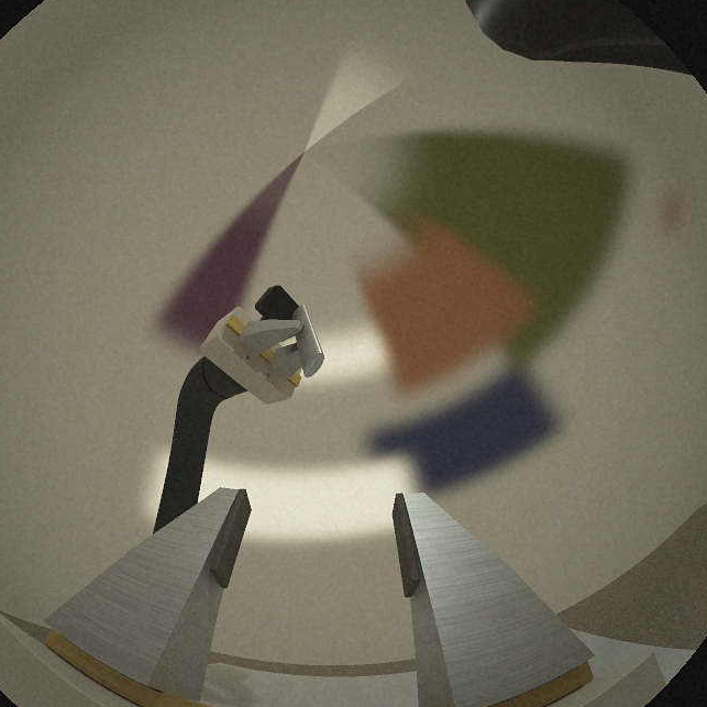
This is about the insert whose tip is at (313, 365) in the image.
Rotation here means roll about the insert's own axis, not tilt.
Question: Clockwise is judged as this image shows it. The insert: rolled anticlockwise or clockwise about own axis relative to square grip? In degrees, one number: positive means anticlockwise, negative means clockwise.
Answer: 18
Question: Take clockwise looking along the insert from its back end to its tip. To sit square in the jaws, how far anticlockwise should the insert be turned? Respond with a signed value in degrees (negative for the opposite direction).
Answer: 18
